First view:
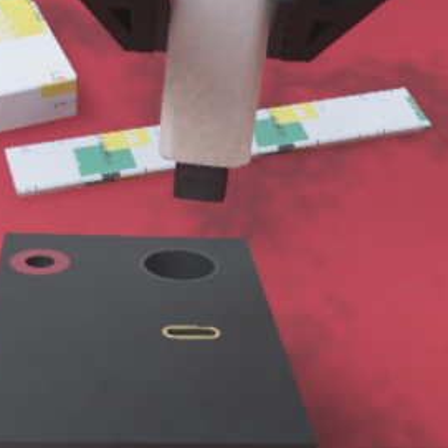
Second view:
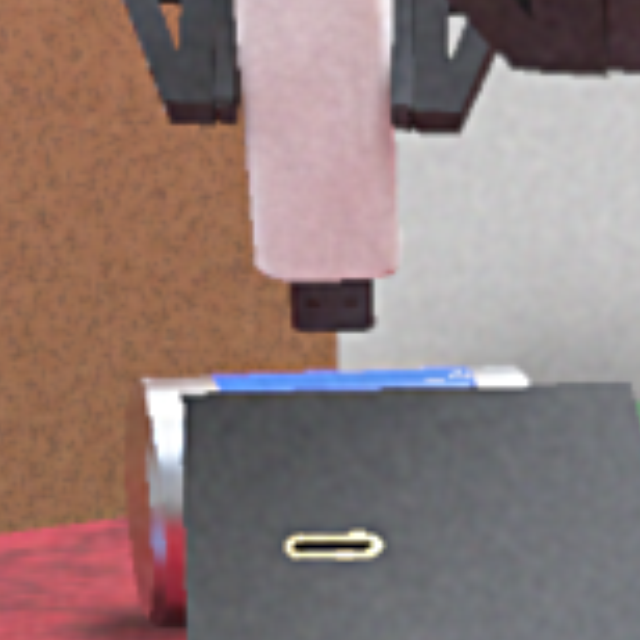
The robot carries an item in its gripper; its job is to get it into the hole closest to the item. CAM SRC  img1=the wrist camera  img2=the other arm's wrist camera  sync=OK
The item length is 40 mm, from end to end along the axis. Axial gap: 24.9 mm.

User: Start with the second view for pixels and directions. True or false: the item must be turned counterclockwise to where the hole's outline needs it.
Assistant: True
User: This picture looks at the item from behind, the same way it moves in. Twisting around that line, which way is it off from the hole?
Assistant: Clockwise.
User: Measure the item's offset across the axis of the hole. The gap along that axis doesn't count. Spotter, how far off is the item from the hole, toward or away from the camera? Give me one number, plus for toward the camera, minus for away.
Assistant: -1 mm
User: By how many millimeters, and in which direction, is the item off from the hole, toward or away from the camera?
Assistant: 1 mm away from the camera
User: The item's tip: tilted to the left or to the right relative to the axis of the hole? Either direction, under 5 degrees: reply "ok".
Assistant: ok
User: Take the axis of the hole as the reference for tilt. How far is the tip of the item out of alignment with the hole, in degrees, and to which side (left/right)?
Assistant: 2 degrees, right
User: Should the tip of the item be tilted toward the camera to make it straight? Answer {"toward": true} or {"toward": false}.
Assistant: {"toward": false}
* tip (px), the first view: [198, 198]
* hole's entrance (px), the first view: [191, 332]
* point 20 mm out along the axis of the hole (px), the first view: [199, 223]
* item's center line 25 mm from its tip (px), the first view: [217, 36]
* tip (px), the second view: [333, 327]
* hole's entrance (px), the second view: [333, 546]
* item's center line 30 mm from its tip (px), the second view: [314, 34]
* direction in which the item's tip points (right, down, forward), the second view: [-0.02, 0.79, 0.61]
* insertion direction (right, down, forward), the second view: [-0.06, 0.76, 0.65]
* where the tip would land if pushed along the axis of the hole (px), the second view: [338, 538]
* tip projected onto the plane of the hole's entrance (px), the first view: [188, 336]
